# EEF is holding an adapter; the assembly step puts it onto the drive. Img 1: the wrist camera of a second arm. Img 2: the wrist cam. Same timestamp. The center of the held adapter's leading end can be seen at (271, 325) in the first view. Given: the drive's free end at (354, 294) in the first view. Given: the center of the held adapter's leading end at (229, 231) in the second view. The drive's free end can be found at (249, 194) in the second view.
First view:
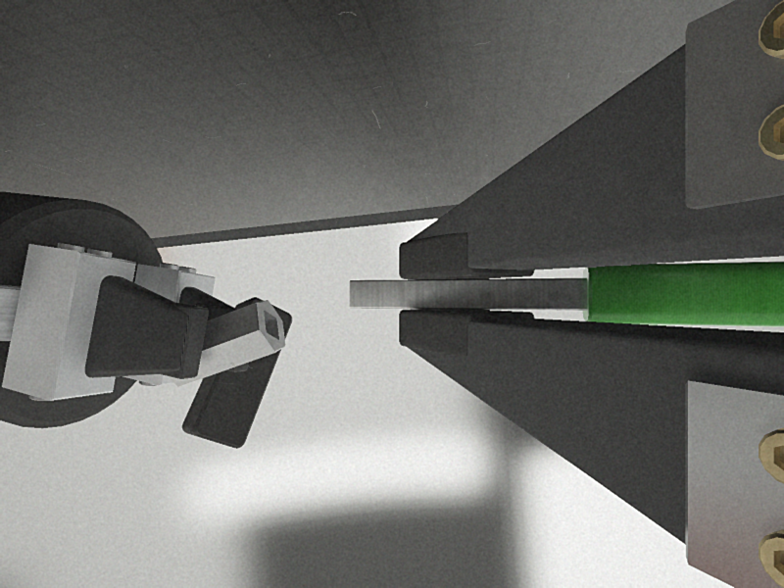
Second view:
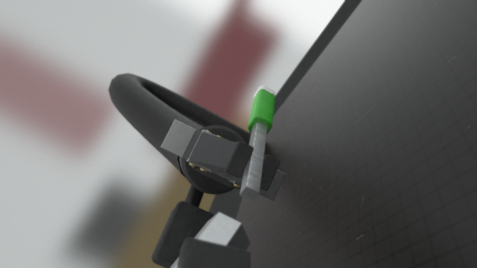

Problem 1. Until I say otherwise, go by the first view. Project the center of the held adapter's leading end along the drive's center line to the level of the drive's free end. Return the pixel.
(366, 327)
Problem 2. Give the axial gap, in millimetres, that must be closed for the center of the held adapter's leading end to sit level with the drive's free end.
26.7 mm
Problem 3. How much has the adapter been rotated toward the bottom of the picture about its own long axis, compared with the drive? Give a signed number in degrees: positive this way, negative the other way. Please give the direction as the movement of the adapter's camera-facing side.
-23
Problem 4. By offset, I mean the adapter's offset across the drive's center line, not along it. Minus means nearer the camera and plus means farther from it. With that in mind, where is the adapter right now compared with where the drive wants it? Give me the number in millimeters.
+8.2 mm
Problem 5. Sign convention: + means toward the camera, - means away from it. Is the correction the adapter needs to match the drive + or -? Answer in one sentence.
The correction is +.
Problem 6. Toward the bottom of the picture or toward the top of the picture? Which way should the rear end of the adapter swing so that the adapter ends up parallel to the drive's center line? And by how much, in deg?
20° up
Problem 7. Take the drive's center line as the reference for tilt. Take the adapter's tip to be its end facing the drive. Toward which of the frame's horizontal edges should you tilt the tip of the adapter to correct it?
Toward the bottom edge
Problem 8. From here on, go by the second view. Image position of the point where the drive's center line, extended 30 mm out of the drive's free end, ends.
(239, 261)
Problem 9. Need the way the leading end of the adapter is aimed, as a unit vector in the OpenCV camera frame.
[0.48, -0.47, 0.74]
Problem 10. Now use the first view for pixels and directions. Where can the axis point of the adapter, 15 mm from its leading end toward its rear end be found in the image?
(222, 343)
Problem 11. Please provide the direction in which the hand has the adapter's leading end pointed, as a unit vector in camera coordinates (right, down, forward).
[0.93, -0.33, -0.17]
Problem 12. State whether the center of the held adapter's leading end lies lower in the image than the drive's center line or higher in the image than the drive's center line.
Lower
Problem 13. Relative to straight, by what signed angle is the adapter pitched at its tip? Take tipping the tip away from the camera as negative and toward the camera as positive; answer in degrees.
-6°
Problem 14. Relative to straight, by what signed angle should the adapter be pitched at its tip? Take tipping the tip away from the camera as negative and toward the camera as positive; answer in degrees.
+6°
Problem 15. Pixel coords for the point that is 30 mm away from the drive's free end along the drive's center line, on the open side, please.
(243, 294)
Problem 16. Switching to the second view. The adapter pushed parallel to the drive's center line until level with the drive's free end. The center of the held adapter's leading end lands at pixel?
(240, 174)
